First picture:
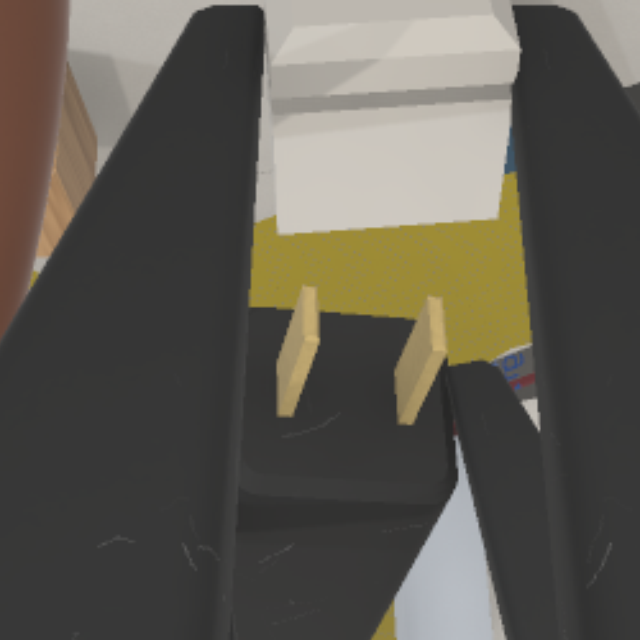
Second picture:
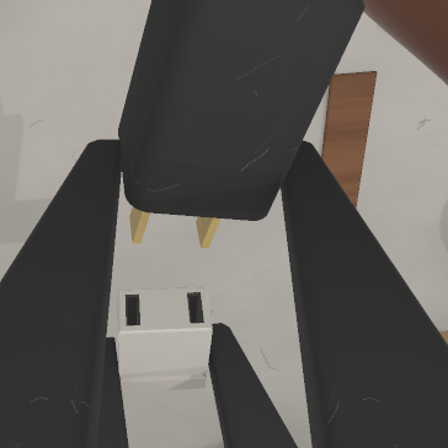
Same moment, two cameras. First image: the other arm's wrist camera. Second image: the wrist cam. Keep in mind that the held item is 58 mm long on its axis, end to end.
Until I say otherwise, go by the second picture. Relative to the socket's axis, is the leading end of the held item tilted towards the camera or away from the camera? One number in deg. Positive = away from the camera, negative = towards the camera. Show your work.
If it were straight, the held item would be seen about 42° from end-on
It's seen about 44° from end-on
Its tail end leans 44 - 42 = 2° away from the camera, so its leading end points towards the camera
=> -2
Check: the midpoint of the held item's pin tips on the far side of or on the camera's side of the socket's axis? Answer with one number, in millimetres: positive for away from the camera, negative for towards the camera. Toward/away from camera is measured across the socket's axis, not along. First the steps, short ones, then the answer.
The second picture: leading end at x=168, y=234, socket at x=164, y=308
The first picture: leading end at x=375, y=316, socket at x=381, y=178
Let g be the gap along the axis, d the offset away from the second picture's camera, and s the offset to the right in the second picture
s ≈ 0.0 mm
In the second picture it looks 13.4 mm out along the axis: 0.59 g + 0.8 d = 13.4
In the first picture it looks 13.4 mm out along the axis: 0.6 g - 0.78 d + 0.2 s = 13.4
Solving: g = 22.5 mm, d = 0.1 mm
=> 0.1
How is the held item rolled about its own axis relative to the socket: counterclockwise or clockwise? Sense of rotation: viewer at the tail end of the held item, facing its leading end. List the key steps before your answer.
Across its leading end, its midline runs from x=130, y=231 to x=205, y=236
Matched to the socket, that would run from x=130, y=229 to x=205, y=238
So it's rolled about 3° counterclockwise
=> Counterclockwise
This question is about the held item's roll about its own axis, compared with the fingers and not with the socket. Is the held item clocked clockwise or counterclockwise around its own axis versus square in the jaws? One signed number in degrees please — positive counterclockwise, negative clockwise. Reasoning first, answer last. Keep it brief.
Across its leading end, its midline runs from x=130, y=231 to x=205, y=236
Square in the fingers, that would run from x=130, y=227 to x=205, y=240
So it's rolled about 8° counterclockwise
=> 8
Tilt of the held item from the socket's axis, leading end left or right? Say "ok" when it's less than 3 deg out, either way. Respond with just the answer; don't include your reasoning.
Left
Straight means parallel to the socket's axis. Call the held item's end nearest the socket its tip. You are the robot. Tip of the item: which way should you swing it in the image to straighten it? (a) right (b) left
a
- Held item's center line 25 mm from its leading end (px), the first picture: x=325, y=439
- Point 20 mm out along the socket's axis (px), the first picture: x=376, y=303
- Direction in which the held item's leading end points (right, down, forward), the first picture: [0.21, -0.64, -0.74]
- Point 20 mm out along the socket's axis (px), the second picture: x=167, y=243
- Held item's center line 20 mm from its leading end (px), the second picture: x=196, y=154
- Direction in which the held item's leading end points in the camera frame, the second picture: [-0.25, 0.73, 0.64]
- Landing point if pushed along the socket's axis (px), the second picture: x=164, y=308
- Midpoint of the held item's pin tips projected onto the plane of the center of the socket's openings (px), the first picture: x=381, y=178
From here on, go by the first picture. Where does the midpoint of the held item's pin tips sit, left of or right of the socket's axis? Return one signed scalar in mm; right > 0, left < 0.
0.0
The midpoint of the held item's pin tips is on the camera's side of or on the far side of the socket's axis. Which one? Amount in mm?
0.1 mm to the far side
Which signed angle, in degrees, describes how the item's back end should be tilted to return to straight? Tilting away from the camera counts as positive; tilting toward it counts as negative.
+2°
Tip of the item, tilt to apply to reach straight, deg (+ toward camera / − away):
2°
